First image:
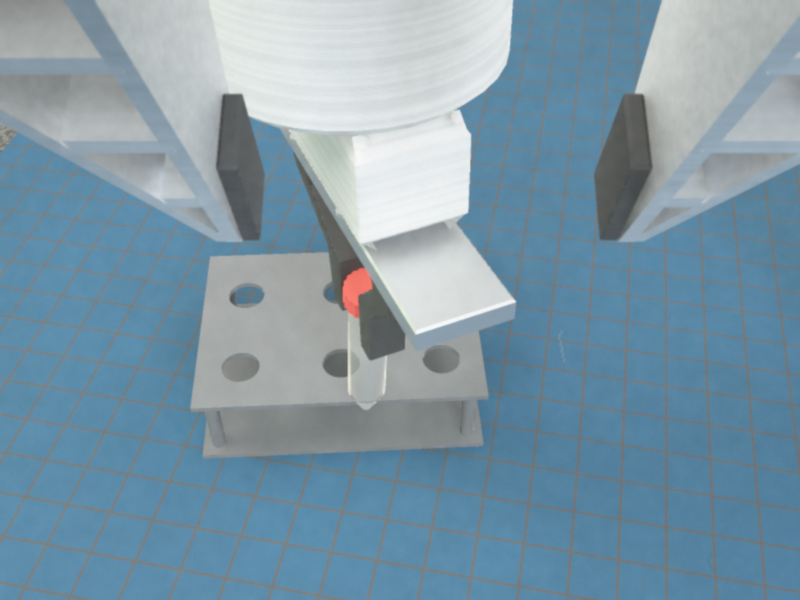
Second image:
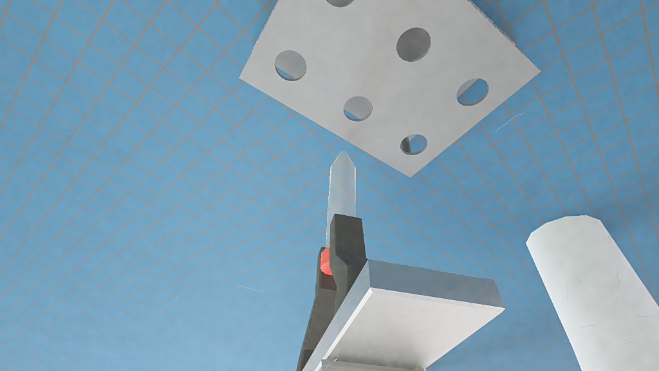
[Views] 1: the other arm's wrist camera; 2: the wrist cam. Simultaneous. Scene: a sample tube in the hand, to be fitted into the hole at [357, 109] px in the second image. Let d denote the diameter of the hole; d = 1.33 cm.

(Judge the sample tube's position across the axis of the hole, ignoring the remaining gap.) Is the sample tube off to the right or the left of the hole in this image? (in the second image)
The left
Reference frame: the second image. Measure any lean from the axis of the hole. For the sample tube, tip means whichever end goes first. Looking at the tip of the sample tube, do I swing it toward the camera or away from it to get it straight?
Away
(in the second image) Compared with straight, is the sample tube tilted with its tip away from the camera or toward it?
It's tilted with its tip toward the camera.
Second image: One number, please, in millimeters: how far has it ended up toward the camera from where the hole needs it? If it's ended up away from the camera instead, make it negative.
-22.5 mm
